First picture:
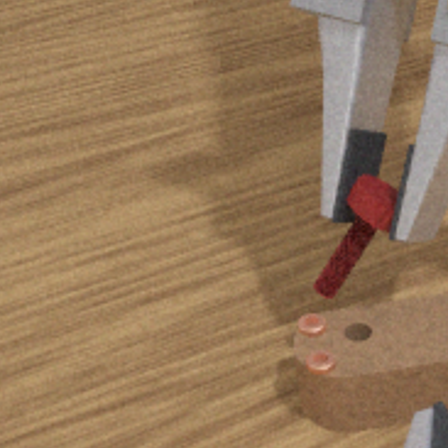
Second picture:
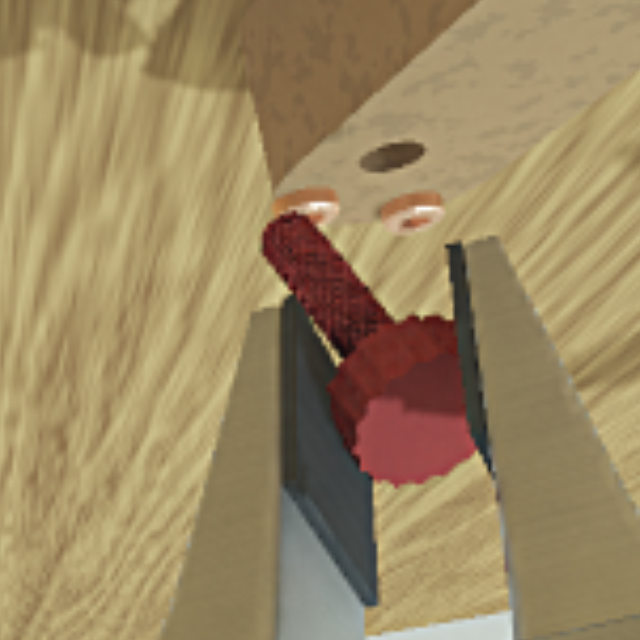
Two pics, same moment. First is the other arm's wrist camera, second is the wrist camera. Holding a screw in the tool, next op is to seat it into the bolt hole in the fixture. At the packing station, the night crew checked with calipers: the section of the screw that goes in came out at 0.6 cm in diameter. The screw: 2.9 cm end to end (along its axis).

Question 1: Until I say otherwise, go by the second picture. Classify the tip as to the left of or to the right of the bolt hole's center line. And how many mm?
left, 12 mm
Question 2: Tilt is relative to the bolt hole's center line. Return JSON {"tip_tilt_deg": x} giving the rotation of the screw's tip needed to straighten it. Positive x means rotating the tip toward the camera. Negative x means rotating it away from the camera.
{"tip_tilt_deg": 30}
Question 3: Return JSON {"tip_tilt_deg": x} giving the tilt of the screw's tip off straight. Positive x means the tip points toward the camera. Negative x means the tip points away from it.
{"tip_tilt_deg": -30}
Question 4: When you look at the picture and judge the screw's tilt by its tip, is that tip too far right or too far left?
The tip is too far left.
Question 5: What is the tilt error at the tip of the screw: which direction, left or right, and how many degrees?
Left, 18°
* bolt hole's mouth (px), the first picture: (357, 332)
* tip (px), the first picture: (323, 291)
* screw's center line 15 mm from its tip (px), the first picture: (354, 243)
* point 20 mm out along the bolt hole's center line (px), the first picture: (352, 265)
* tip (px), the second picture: (286, 236)
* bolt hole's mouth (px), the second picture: (391, 157)
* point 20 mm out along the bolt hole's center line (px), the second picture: (438, 347)
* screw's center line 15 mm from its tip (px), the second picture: (355, 323)
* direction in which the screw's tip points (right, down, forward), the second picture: [-0.39, -0.58, 0.72]
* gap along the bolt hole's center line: 6 mm
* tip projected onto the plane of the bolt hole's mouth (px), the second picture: (274, 181)
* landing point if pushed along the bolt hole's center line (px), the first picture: (325, 310)
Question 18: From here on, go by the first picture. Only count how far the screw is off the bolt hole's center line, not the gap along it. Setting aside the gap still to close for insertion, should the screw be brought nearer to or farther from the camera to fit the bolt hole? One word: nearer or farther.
nearer
